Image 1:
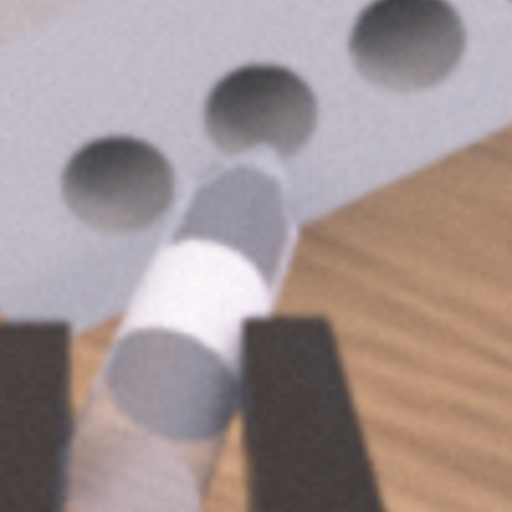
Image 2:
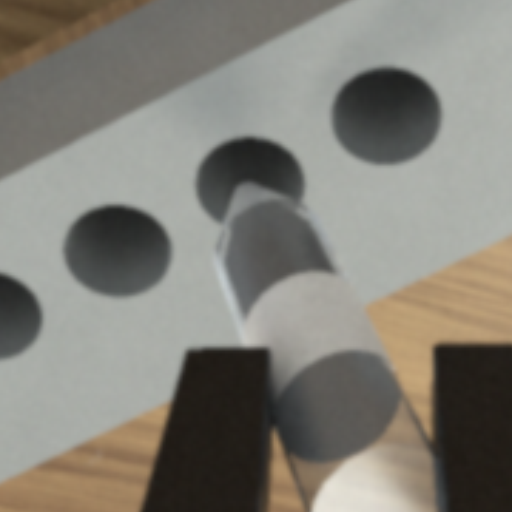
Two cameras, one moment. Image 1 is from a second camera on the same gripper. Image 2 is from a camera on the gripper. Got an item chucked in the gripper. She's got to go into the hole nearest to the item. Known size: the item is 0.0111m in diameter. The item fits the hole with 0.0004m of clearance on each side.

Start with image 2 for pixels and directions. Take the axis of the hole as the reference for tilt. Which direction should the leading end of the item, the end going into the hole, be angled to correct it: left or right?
right

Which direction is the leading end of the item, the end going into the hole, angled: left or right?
left

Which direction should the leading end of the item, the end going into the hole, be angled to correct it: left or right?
right

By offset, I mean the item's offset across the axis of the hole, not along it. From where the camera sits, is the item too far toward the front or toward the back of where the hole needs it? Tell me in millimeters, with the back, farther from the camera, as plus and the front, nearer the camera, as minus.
-1.9 mm

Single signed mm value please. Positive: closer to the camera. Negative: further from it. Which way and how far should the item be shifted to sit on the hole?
-1.9

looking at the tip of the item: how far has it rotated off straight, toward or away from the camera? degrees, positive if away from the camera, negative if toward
+2.3°

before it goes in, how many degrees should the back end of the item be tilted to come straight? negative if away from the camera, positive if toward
-2.3°
